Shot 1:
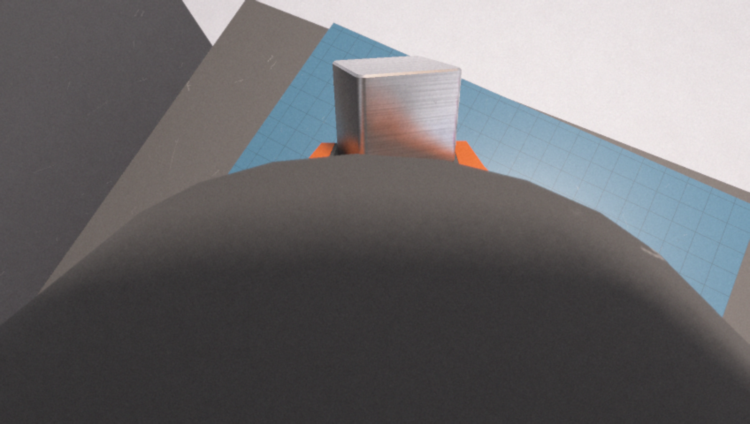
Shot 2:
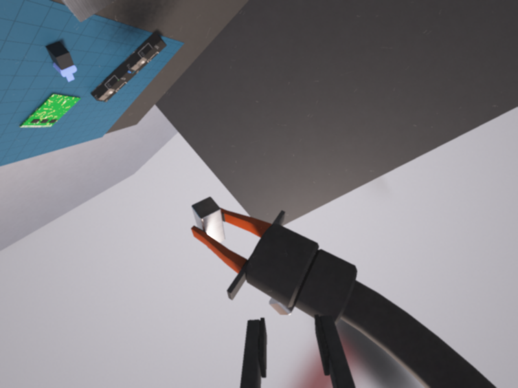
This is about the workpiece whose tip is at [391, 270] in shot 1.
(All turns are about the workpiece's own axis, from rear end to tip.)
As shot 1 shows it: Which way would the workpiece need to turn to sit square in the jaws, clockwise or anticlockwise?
clockwise
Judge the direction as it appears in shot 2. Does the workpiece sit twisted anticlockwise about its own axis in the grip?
no
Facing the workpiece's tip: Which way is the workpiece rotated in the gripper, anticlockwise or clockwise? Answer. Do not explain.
clockwise
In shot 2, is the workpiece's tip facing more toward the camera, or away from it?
toward
